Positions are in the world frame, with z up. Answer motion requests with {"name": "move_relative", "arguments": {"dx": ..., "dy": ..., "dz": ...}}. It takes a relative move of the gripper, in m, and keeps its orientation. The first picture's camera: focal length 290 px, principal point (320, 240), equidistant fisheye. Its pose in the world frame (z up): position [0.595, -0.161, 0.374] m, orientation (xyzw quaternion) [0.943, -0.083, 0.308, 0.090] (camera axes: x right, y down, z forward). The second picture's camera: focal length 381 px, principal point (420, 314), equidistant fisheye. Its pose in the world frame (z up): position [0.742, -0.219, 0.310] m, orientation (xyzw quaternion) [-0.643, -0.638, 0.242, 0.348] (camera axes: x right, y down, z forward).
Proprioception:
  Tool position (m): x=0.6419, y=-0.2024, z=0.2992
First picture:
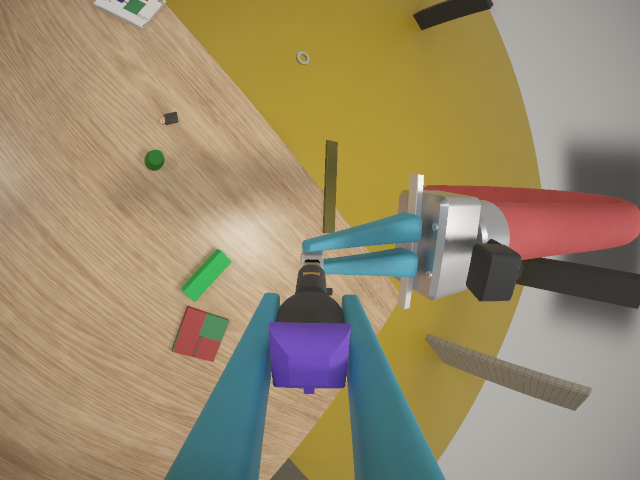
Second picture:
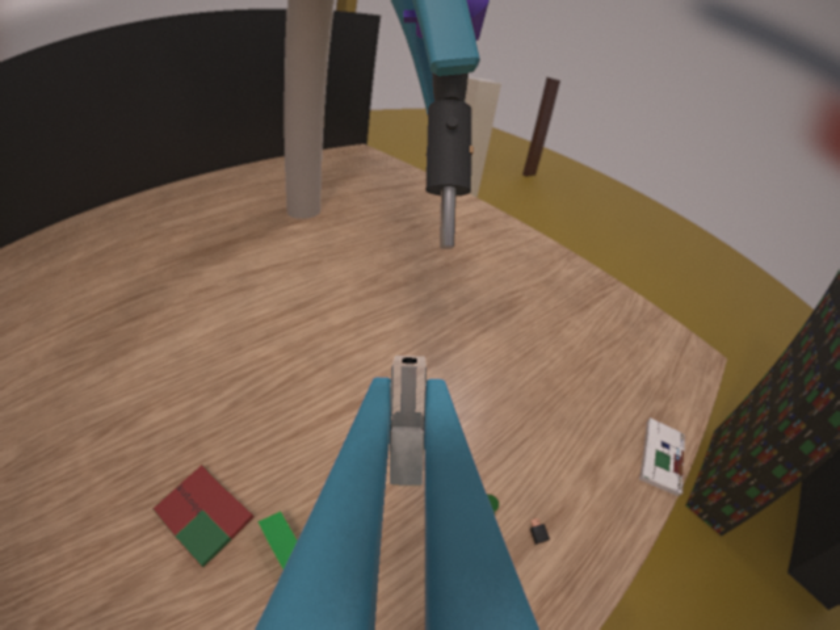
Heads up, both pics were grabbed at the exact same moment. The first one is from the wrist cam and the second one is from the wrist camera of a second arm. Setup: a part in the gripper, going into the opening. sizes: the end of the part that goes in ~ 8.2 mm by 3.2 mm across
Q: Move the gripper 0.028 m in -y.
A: {"name": "move_relative", "arguments": {"dx": 0.0000, "dy": -0.0280, "dz": 0.0000}}
